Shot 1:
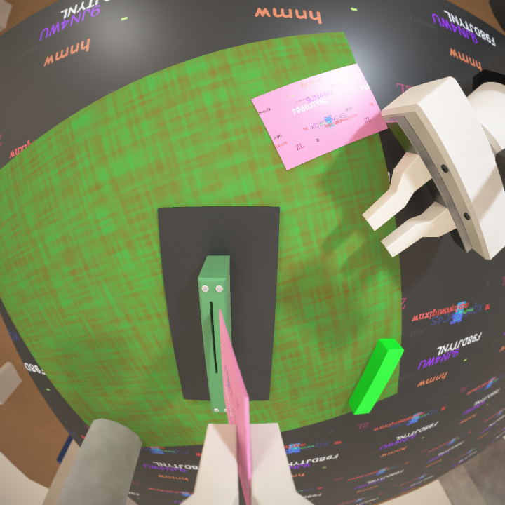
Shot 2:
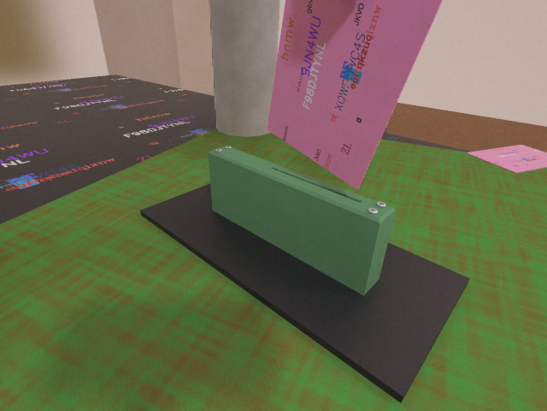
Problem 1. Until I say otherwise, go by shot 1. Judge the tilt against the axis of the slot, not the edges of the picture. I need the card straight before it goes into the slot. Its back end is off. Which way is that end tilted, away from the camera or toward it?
Toward the camera.
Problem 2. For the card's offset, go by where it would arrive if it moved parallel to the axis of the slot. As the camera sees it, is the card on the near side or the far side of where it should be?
the near side
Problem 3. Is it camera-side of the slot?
Yes.
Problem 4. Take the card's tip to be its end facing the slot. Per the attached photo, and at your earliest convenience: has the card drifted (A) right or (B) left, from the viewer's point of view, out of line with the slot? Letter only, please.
A
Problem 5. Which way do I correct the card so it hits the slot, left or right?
left
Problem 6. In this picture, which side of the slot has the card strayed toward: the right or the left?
It has strayed toward the right.
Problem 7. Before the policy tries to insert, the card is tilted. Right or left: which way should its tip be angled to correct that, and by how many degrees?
Right, 6 degrees
